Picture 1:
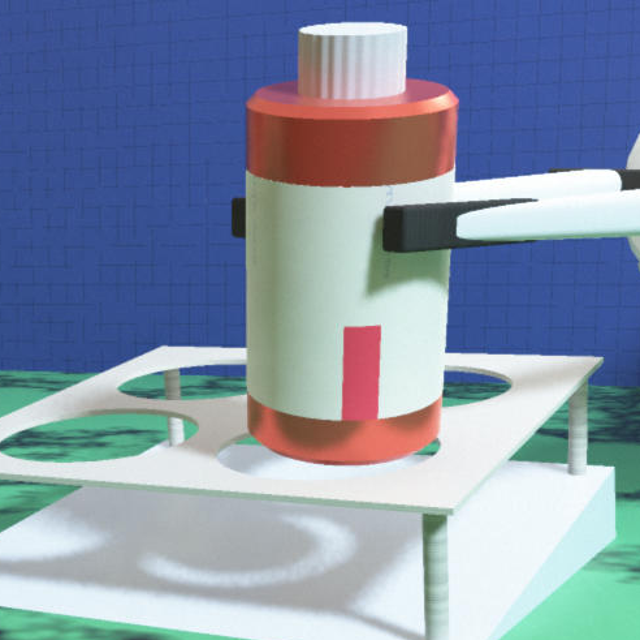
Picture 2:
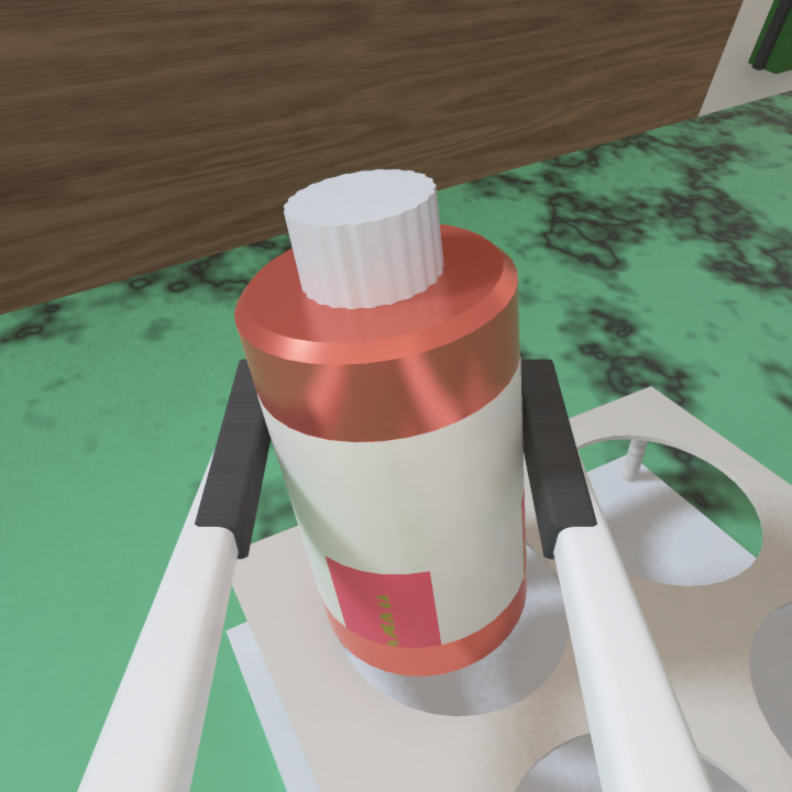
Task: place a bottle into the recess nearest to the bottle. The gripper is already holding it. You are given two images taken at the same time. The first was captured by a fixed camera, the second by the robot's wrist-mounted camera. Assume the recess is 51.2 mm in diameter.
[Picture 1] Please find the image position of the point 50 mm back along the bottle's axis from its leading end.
(348, 210)
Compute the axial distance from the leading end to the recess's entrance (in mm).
5 mm
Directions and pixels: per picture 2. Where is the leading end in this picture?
(425, 588)
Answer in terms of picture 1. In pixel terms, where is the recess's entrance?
(326, 447)
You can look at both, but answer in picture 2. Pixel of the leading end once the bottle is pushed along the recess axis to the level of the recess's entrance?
(424, 601)
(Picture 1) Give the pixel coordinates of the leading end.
(342, 432)
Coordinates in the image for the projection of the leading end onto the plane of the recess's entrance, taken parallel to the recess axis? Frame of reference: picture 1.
(343, 451)
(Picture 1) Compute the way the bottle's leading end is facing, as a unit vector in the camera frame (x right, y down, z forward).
[0.04, 0.91, 0.41]
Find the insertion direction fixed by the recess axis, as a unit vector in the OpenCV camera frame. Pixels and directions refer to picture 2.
[0.00, 0.79, 0.61]
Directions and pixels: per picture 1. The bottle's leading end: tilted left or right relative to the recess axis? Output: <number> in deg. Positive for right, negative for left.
-3.4
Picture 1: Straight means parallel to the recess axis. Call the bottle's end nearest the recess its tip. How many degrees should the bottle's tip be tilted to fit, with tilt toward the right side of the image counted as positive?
3.4°
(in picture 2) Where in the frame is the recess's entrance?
(450, 600)
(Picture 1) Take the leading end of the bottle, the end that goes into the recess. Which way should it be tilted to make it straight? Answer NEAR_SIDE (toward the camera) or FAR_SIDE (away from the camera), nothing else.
NEAR_SIDE
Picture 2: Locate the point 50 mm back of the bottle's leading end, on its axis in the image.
(394, 402)
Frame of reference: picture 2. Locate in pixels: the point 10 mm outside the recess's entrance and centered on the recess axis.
(452, 571)
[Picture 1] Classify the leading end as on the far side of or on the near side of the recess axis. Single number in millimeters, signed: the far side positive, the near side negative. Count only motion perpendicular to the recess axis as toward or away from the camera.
-4
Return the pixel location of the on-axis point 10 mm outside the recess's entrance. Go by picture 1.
(324, 404)
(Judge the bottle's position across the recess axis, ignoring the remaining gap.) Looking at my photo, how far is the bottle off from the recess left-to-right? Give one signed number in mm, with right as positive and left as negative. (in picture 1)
+4 mm
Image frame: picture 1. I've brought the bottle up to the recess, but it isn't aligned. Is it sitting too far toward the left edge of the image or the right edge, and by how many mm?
The right edge, 4 mm
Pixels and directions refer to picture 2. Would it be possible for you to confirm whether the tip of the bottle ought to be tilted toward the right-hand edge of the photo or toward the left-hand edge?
It ought to be tilted toward the left-hand edge.
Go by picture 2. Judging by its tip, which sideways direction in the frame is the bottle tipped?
Right
